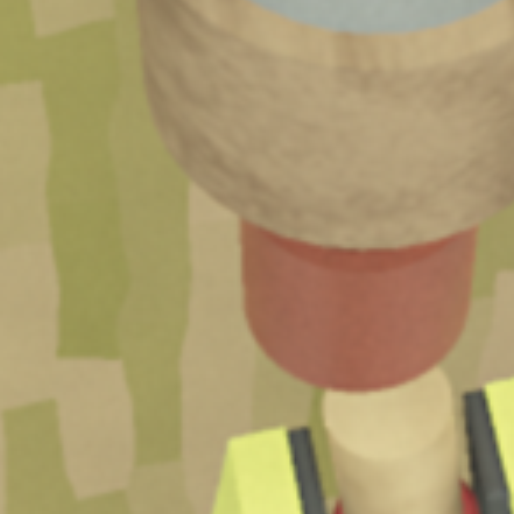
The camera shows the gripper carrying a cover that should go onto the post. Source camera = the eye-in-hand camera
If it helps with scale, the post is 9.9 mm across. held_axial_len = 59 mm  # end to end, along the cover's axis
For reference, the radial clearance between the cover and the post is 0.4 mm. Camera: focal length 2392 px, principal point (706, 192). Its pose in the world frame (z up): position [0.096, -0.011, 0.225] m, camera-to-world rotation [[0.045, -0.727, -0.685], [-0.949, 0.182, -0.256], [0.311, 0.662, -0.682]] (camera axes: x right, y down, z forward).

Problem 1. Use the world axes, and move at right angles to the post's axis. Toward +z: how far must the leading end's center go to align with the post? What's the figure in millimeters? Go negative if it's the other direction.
2
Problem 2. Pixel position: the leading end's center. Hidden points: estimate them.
(357, 295)
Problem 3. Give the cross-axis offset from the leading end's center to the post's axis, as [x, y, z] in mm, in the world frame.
[-0.3, -0.9, 1.6]
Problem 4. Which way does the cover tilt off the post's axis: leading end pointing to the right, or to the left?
Left
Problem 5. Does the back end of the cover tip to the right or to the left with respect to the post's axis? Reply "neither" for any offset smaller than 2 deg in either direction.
Right
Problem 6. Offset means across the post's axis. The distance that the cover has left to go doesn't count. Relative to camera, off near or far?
Far
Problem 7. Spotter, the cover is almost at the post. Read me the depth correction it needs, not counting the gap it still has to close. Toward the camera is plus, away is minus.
+2 mm
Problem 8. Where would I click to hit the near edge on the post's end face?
(396, 458)
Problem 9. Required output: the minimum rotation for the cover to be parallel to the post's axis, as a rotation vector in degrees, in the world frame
[-1, 2, 5]
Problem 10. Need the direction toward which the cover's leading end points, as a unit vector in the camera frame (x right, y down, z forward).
[-0.14, 0.55, 0.83]
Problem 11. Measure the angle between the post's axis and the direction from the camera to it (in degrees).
29 deg
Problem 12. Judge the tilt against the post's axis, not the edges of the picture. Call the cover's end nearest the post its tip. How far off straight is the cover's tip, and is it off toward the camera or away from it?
2°, away from the camera
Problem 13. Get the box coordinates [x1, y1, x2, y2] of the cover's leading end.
[242, 201, 469, 395]
